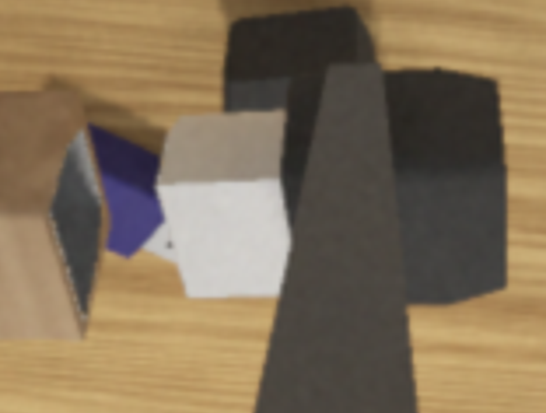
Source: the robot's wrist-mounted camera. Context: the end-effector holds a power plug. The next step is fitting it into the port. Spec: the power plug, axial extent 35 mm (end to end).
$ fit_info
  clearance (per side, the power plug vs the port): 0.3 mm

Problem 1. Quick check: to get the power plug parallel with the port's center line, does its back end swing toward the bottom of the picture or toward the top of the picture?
down

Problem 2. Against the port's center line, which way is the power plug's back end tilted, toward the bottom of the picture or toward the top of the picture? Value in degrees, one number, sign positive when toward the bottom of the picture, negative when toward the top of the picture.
-2

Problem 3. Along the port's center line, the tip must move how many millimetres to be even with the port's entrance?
10.7 mm

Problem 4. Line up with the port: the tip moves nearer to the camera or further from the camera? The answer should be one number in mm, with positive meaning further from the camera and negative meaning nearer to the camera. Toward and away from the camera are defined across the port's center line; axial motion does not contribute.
-1.7

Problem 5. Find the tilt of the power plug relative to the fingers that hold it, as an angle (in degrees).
90

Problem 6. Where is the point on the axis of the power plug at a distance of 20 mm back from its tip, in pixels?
[362, 190]

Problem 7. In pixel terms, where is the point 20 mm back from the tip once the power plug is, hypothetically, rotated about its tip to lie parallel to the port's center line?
[362, 198]

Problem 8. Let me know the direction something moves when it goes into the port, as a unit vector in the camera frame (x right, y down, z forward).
[-1.00, 0.00, 0.06]

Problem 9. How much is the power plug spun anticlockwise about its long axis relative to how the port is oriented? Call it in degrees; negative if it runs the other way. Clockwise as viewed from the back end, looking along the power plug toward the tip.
-3

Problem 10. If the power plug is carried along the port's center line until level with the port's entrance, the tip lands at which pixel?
[84, 198]

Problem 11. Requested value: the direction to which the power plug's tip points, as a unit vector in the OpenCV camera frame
[-0.99, 0.05, 0.11]

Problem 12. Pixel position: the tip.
[180, 198]

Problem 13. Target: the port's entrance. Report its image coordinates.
[80, 216]

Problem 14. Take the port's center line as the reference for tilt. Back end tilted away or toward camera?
toward
